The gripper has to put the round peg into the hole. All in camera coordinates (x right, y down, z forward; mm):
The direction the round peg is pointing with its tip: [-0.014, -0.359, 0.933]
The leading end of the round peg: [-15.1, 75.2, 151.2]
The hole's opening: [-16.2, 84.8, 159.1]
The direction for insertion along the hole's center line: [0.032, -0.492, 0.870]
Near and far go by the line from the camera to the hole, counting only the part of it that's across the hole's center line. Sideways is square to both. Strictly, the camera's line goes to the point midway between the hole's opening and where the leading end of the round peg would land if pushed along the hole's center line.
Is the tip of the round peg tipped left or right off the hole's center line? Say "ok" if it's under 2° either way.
ok
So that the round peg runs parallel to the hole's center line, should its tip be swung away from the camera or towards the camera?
Towards
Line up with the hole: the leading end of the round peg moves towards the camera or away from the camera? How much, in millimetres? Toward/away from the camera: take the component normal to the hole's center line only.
Away, 12.3 mm
